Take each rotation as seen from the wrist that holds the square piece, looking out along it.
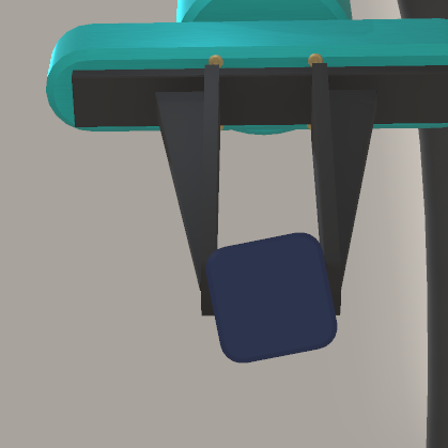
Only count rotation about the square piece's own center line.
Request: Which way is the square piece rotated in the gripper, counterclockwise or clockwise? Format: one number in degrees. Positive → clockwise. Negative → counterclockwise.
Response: +10.9
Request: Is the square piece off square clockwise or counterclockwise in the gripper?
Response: Clockwise
